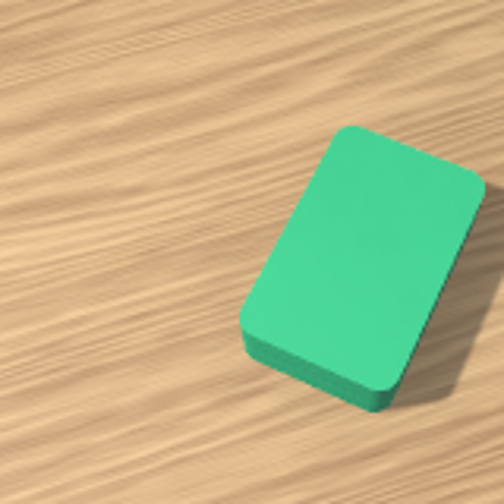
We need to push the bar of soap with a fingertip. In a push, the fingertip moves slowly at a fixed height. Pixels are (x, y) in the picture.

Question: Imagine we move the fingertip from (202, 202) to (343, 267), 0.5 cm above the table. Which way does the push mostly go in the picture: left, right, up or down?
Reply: right

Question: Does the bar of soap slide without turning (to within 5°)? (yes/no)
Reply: yes
